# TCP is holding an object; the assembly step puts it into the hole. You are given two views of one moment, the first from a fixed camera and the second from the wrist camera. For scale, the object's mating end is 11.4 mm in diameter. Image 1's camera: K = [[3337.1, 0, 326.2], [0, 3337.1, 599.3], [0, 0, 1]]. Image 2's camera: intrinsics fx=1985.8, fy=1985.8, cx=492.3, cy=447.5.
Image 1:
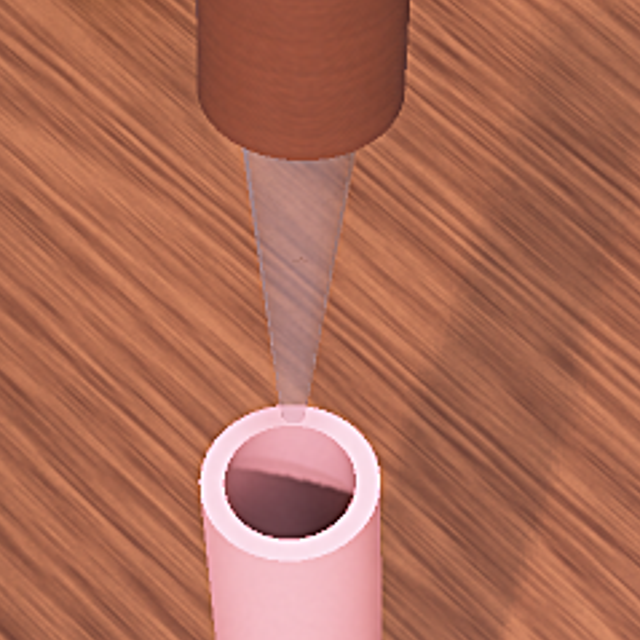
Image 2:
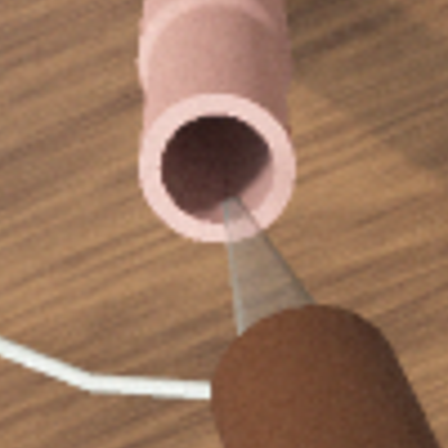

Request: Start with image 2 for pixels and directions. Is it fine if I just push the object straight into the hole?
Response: No. Tilt the object's tail end 8° left and 6° toward the camera, pivoting on its tip. Move the object 1.6 mm left and 1.2 mm toward the camera. Then guide it straight in.
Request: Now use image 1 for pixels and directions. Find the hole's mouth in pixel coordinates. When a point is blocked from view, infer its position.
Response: (290, 482)
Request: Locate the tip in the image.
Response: (293, 414)
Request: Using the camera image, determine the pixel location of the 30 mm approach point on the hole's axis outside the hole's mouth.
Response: (280, 315)
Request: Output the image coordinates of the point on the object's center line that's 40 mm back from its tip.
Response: (300, 112)
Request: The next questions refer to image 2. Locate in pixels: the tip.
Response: (232, 205)
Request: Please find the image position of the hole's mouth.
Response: (217, 169)
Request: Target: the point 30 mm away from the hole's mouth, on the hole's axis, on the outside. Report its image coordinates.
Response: (219, 258)
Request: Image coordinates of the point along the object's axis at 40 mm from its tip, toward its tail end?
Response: (300, 376)
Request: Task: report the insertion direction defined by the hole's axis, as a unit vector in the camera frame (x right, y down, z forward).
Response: [-0.13, -0.43, 0.90]
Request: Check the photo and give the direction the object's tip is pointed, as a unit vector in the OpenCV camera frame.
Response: [-0.27, -0.50, 0.82]
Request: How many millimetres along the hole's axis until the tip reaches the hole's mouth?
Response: 9.7 mm
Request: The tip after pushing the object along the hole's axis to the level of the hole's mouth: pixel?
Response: (231, 179)
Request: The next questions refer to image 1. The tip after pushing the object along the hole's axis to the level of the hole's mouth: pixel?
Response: (295, 465)
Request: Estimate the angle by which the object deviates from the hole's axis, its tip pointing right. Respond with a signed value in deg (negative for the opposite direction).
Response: -3
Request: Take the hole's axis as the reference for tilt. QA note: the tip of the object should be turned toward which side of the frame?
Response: Right
